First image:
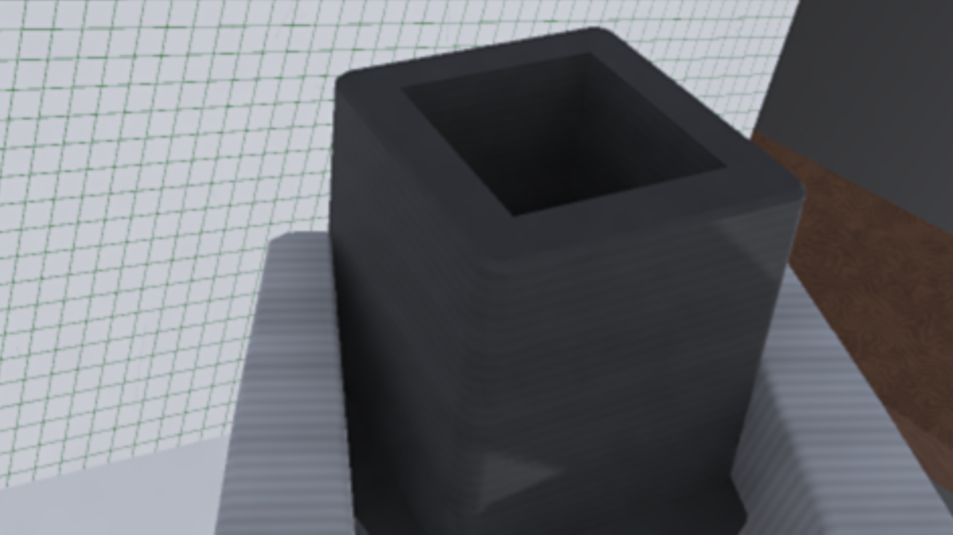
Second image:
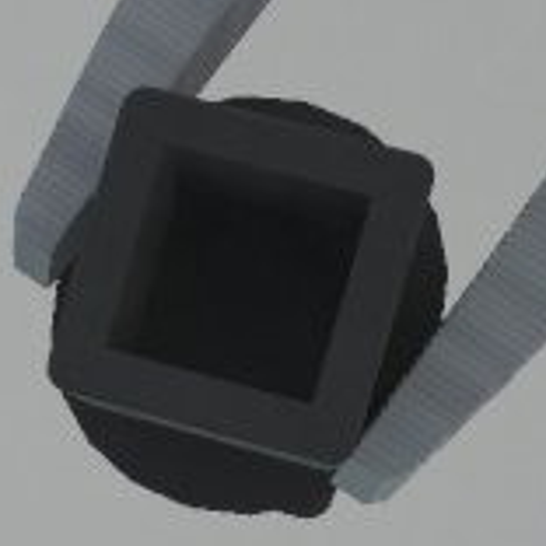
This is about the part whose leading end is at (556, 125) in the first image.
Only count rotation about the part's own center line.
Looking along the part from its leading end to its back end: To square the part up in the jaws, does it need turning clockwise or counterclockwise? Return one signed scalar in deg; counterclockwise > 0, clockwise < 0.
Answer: -18.7

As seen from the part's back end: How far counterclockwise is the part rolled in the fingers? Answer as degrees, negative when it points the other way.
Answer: -18.7

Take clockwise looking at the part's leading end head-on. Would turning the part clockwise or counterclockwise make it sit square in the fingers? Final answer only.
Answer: Clockwise

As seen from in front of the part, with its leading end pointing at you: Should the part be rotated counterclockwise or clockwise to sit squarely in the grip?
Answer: Clockwise
